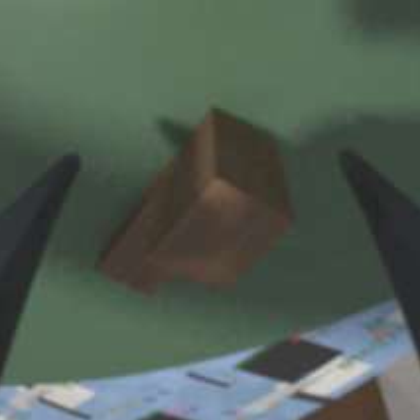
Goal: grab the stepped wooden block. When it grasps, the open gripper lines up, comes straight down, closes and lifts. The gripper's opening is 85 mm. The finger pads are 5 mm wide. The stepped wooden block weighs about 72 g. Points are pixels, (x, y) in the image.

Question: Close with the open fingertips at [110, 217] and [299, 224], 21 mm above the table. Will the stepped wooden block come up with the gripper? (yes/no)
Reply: no
